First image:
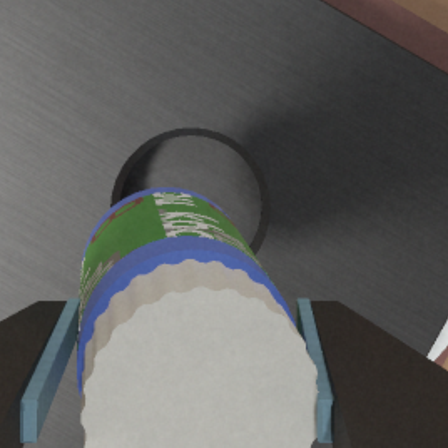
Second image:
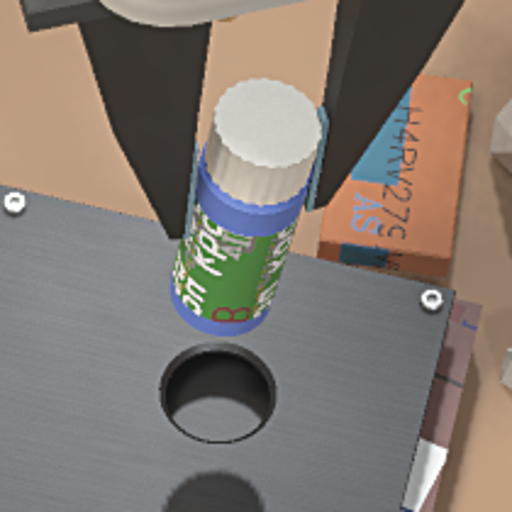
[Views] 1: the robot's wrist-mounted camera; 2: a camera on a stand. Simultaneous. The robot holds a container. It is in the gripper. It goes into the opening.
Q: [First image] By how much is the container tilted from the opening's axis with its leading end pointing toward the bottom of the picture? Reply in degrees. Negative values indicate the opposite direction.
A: 0

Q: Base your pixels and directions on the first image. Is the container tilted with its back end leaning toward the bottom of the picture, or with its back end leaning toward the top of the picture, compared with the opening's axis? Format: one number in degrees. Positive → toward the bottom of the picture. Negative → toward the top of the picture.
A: 0

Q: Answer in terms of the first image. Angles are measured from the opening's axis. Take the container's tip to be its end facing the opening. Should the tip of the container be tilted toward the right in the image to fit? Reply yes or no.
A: yes

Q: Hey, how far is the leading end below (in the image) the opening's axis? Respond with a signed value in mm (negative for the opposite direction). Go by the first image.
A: 1

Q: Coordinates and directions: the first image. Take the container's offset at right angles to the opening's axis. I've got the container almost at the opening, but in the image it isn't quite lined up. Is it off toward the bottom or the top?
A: bottom
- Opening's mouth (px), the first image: (190, 208)
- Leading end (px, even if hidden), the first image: (163, 267)
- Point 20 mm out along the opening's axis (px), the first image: (186, 228)
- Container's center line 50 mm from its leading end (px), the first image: (193, 376)
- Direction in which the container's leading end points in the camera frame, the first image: [-0.14, 0.06, 0.99]
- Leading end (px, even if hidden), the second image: (219, 298)
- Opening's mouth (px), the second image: (218, 392)
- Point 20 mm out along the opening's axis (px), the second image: (222, 347)
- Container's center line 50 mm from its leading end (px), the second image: (259, 154)
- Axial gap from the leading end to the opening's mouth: 43 mm
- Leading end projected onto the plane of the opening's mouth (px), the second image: (209, 399)
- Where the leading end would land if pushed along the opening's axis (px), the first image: (176, 216)

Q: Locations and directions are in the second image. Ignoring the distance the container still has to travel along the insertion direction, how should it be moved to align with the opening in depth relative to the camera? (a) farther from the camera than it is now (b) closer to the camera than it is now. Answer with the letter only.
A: a

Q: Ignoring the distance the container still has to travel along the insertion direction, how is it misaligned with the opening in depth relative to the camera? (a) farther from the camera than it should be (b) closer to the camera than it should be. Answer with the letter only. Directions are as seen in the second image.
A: b
